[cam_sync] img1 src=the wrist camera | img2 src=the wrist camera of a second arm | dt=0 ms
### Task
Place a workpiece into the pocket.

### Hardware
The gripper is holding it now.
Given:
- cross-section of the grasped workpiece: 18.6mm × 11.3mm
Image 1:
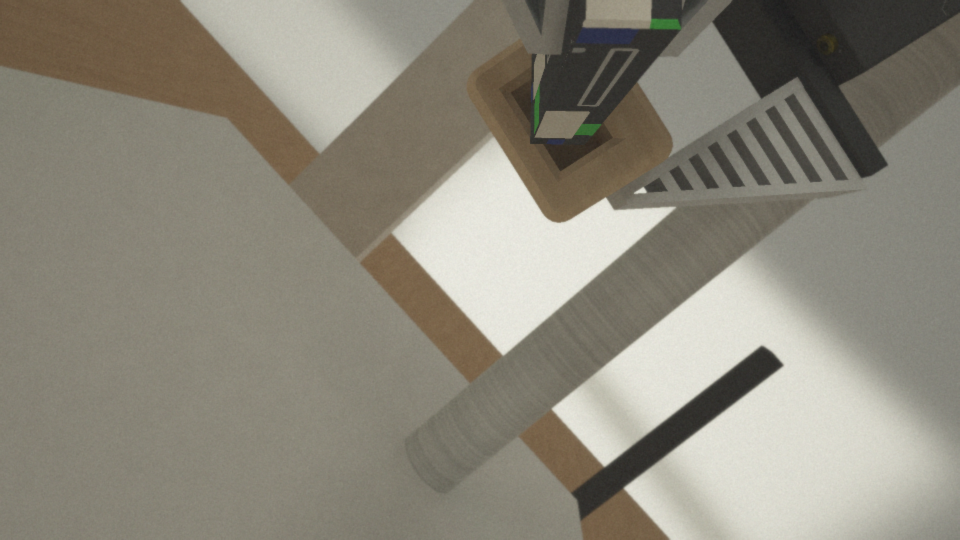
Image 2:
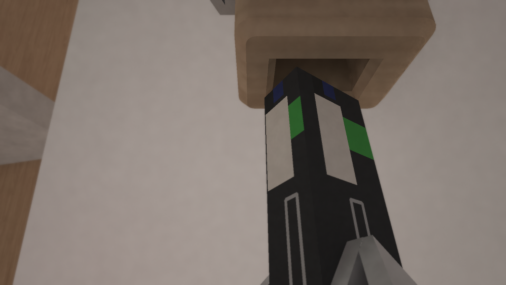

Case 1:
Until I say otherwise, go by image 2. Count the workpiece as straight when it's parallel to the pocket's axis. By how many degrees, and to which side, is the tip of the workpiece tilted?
2° to the left

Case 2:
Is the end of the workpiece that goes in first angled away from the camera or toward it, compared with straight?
away

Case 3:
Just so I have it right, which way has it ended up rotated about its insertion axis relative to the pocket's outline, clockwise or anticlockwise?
Clockwise

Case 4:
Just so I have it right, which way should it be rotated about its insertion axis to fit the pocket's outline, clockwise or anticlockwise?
Anticlockwise

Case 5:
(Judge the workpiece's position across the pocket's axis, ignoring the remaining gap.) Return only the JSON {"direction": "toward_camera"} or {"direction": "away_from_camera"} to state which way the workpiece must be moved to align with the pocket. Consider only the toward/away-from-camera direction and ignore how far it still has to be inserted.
{"direction": "away_from_camera"}

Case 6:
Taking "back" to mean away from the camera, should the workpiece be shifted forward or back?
back

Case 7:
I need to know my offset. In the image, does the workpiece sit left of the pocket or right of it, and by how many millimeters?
Left of it, 1.9 mm
